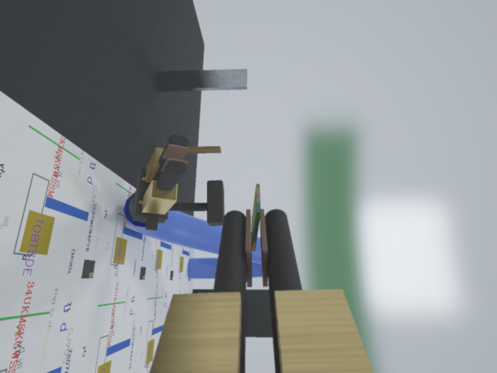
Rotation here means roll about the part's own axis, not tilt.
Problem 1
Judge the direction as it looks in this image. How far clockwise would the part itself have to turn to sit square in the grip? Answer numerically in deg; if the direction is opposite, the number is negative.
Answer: -8
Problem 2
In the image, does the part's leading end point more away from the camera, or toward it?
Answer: away
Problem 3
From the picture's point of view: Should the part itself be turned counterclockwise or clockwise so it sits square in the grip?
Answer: counterclockwise
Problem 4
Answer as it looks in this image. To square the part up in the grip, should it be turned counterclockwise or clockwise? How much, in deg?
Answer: 8 degrees counterclockwise
